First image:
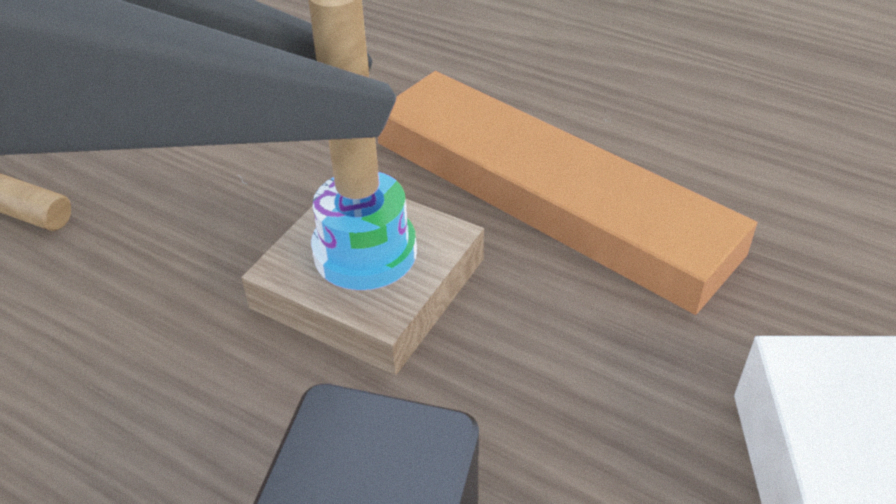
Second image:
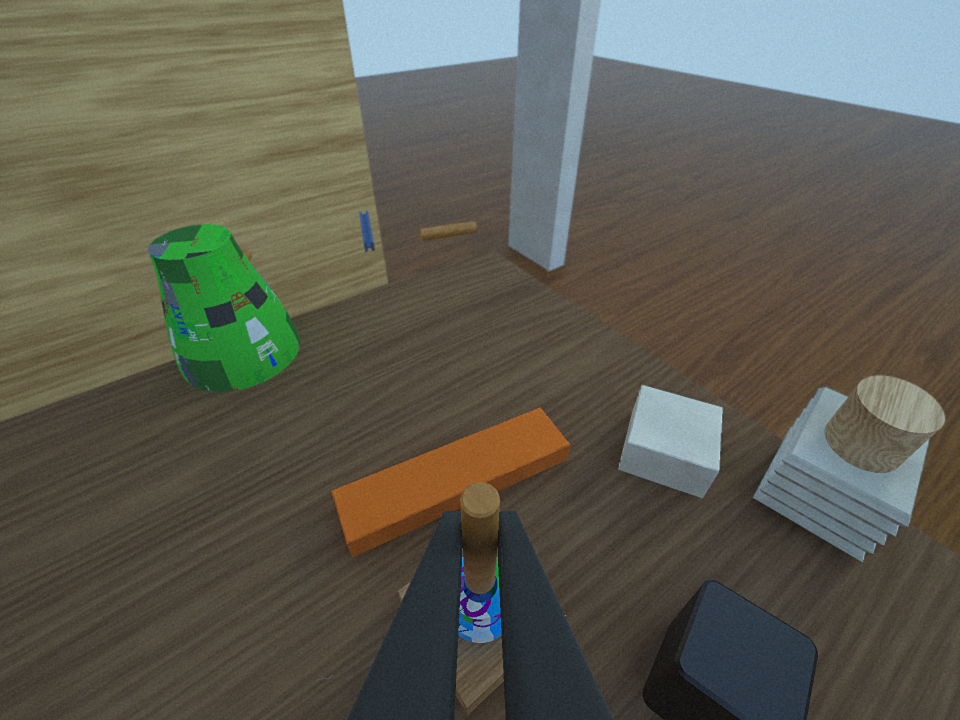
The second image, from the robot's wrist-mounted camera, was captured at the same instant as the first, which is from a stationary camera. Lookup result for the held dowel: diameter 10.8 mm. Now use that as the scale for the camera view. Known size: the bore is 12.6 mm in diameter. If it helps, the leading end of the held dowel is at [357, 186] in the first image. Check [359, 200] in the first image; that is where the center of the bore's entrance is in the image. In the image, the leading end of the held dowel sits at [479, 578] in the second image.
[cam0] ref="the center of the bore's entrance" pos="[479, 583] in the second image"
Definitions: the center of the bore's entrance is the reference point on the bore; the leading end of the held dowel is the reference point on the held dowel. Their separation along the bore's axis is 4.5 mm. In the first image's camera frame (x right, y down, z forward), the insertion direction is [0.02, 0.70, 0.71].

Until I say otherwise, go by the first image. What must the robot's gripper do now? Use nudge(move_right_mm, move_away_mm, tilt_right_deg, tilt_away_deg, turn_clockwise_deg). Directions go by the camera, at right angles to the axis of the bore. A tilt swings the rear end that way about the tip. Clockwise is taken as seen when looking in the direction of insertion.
nudge(0.0, 0.0, 0, 0, 0)
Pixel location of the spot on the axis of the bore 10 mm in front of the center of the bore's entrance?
[355, 169]
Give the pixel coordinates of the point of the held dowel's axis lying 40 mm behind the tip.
[340, 43]
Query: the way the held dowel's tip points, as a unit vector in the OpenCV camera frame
[0.02, 0.70, 0.71]
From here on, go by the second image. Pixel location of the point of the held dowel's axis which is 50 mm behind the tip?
[479, 503]
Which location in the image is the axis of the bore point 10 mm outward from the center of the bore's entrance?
[479, 571]
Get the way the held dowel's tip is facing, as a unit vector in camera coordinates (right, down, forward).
[0.00, 0.74, 0.67]
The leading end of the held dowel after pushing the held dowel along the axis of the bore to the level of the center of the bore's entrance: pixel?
[479, 583]
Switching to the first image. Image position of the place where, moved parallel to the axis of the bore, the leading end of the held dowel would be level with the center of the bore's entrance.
[359, 200]
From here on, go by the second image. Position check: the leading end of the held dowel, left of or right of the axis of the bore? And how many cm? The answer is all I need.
0.00 cm
